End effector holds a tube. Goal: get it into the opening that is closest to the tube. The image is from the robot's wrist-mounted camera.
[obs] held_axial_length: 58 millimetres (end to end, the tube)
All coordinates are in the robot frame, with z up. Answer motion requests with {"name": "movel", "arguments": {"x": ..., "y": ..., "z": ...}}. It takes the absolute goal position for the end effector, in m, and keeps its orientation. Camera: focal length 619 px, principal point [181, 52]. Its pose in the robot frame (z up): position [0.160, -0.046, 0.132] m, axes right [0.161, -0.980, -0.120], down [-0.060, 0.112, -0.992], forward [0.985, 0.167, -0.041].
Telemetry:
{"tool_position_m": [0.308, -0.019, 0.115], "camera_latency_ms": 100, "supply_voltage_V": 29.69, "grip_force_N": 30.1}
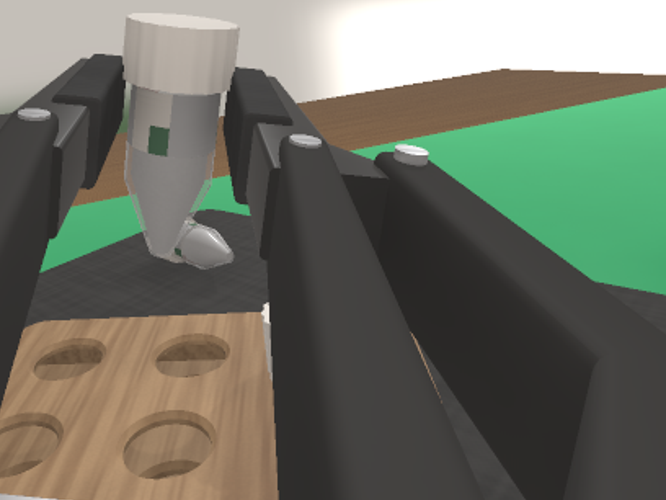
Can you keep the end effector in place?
{"name": "movel", "arguments": {"x": 0.308, "y": -0.019, "z": 0.115}}
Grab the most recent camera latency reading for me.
100 ms
